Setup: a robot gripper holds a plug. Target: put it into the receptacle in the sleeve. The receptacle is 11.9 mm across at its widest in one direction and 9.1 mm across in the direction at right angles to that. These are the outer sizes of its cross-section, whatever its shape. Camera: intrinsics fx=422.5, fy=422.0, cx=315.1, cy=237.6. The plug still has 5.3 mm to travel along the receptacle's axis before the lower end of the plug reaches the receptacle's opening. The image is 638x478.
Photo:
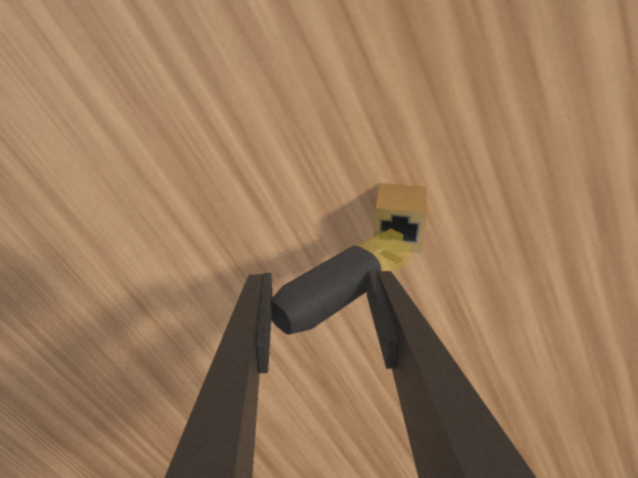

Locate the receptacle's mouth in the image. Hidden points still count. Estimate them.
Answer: (398, 231)
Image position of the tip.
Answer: (396, 245)
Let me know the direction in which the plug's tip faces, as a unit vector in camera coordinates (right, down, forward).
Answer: [0.74, -0.38, 0.56]
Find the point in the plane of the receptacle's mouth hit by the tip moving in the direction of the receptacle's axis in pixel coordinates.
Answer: (396, 237)
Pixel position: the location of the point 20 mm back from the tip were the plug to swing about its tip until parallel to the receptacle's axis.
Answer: (393, 283)
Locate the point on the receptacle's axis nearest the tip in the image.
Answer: (398, 239)
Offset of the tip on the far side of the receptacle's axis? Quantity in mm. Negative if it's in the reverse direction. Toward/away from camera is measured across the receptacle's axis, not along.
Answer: 2.3
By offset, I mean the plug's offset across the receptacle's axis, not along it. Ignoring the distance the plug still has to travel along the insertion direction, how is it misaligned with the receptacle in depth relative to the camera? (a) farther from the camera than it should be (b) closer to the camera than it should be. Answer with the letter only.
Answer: a
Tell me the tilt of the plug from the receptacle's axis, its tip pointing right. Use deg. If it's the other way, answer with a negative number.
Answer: 36
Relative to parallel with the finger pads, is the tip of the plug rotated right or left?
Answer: right
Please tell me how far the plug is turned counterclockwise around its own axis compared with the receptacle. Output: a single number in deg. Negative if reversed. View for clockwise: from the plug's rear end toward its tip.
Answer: 1
